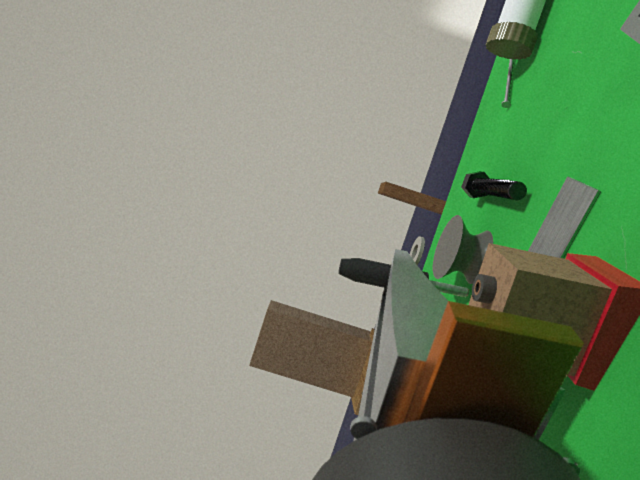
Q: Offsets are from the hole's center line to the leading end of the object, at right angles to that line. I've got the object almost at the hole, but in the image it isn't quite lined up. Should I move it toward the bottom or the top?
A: top

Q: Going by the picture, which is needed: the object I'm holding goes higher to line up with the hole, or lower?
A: higher

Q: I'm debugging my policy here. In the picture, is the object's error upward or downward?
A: Downward

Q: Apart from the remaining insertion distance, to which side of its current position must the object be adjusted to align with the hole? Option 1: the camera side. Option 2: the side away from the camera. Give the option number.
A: 1
